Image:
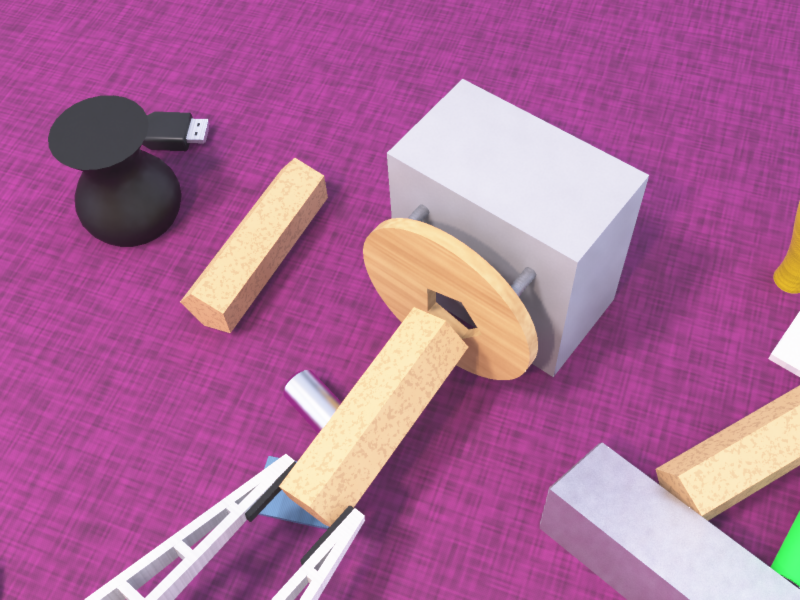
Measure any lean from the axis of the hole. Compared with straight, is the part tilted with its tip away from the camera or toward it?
It's tilted with its tip toward the camera.

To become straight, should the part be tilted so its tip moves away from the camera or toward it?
It should be tilted so its tip moves away from the camera.

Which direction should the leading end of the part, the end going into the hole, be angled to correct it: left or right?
right

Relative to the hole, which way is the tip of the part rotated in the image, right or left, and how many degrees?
Left, 5 degrees
